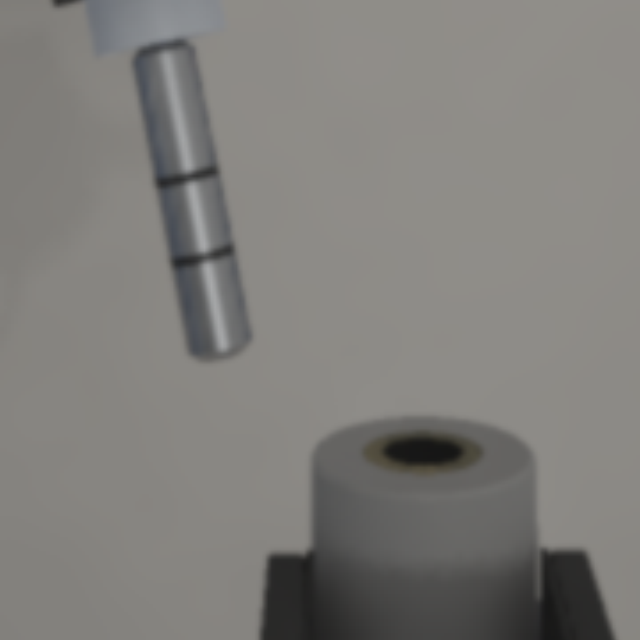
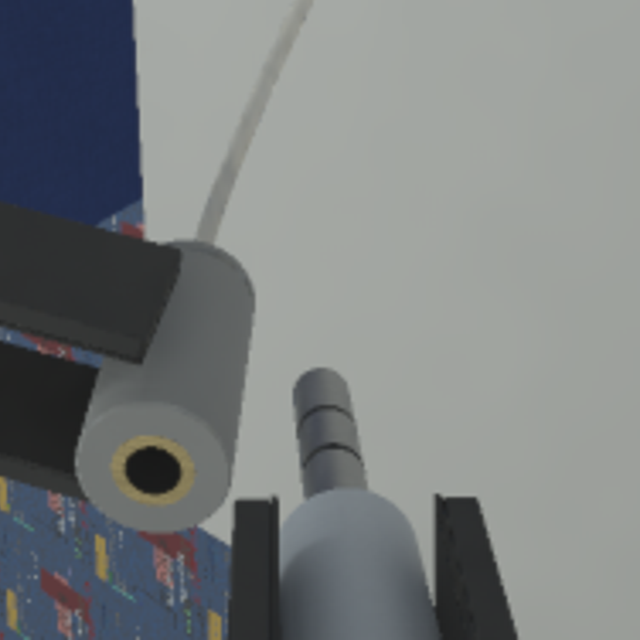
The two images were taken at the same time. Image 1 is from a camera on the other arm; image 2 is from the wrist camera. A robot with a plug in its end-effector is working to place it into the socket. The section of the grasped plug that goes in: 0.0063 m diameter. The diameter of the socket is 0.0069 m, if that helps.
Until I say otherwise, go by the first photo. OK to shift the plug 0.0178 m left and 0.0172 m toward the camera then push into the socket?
No. That move goes the wrong way. Swing the plug's back end 11.6° right and 4.8° toward the camera, pivoting on its tip. Move the plug 0.0178 m right and 0.0172 m toward the camera. Then push it straight in.
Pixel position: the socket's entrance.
(422, 451)
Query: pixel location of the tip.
(222, 355)
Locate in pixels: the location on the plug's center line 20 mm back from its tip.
(180, 144)
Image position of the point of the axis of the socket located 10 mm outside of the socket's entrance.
(420, 328)
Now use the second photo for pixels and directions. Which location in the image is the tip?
(320, 390)
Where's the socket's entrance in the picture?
(153, 470)
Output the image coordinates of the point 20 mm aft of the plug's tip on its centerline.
(336, 493)
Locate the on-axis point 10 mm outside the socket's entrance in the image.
(139, 535)
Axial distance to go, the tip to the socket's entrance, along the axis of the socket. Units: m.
0.0033 m
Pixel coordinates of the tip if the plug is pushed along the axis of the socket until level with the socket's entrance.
(321, 371)
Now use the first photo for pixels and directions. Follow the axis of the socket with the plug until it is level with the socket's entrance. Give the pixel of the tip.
(222, 391)
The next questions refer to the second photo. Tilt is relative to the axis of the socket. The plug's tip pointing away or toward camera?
away
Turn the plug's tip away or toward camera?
toward
